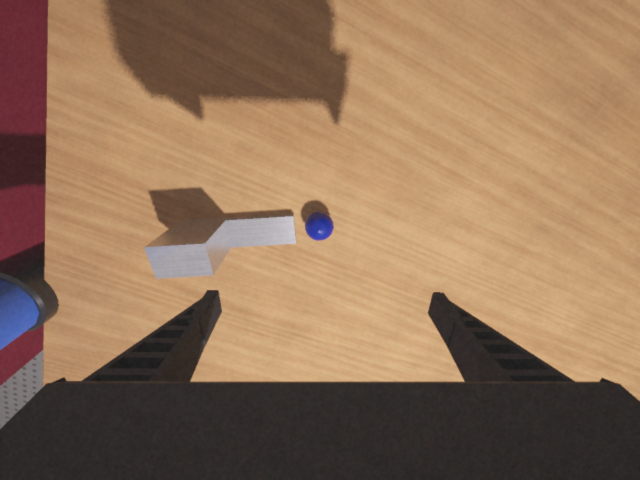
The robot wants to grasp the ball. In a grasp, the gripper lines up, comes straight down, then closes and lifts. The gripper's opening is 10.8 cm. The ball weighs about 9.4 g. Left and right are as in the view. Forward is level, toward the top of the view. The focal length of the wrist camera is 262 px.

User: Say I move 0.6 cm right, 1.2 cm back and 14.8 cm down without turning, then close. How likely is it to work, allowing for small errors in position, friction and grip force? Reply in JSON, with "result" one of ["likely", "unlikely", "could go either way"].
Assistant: {"result": "could go either way"}

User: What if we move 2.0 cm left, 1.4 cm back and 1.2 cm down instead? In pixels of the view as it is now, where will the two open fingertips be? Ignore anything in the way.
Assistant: (196, 308) and (383, 309)

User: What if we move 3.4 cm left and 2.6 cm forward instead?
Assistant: (139, 256) and (369, 259)

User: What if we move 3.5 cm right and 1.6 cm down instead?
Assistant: (292, 282) and (479, 284)

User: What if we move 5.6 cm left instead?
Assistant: (109, 302) and (322, 304)

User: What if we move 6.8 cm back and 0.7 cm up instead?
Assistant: (235, 400) and (414, 400)

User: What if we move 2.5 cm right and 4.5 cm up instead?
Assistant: (250, 378) and (544, 378)

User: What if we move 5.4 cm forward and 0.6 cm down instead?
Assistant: (205, 194) and (445, 199)

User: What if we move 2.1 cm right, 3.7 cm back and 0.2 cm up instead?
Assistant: (267, 356) and (455, 356)
